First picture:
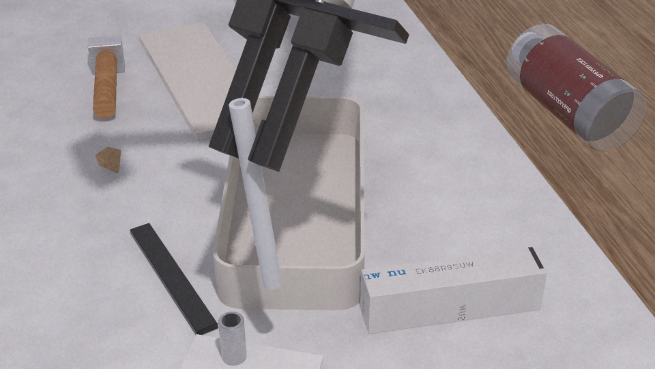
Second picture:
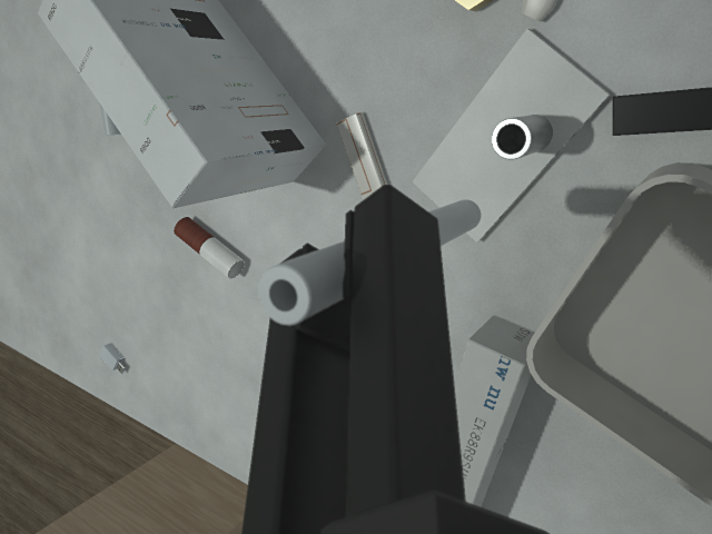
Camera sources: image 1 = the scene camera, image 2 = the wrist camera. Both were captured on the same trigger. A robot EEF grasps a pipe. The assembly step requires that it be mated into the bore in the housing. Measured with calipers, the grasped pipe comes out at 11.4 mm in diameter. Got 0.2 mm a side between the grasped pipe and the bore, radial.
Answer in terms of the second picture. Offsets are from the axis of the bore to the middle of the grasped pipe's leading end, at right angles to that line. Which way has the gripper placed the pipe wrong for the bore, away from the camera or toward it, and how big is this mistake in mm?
Away from the camera, 16.5 mm.
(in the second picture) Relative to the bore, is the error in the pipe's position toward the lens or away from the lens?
Away from the lens
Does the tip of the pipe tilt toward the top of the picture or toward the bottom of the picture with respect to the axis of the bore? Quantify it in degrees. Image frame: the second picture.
down, 1.4°
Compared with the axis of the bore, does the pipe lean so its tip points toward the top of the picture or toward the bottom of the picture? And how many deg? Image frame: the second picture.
down, 1.4°
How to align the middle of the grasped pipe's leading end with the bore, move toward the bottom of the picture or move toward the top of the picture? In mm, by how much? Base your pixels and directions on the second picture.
up, 20.8 mm
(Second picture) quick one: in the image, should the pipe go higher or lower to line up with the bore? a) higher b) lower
a
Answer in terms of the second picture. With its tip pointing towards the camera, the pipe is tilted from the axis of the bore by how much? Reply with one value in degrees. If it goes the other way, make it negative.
-7.0
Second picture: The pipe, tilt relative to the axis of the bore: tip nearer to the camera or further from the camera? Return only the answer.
further
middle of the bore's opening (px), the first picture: [231, 320]
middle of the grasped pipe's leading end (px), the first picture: [272, 283]
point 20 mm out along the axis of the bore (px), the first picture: [228, 296]
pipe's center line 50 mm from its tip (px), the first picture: [260, 216]
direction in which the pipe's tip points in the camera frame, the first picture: [0.11, 0.83, 0.55]
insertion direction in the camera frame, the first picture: [0.00, 0.80, 0.61]
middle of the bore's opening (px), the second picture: [511, 139]
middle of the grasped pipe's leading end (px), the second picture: [465, 215]
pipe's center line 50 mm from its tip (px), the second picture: [419, 235]
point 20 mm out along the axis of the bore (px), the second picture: [493, 143]
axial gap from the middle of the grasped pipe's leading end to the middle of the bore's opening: 26.2 mm
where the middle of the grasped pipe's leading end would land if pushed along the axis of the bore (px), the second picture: [489, 203]
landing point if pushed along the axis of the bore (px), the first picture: [274, 315]
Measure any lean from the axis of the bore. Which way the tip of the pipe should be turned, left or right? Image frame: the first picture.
It should be turned to the left.
